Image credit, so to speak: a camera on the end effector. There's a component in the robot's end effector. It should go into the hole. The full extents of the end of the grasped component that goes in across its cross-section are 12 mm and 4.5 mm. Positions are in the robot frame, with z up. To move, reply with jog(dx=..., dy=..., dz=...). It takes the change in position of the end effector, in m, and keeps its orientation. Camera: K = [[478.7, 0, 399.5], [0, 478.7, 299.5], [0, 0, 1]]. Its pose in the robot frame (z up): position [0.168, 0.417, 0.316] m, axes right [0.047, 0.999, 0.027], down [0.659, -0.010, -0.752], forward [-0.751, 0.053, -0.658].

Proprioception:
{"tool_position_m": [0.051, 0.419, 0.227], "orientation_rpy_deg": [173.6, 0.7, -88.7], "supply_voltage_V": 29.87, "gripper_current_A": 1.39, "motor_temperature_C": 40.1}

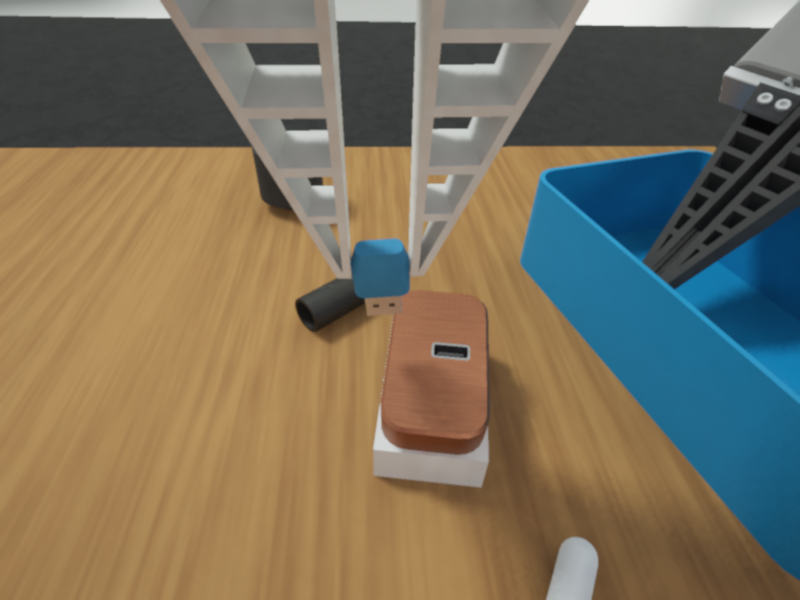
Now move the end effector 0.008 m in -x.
jog(dx=-0.008, dy=0.000, dz=0.000)

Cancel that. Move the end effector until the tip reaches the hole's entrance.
jog(dx=0.001, dy=0.025, dz=-0.021)
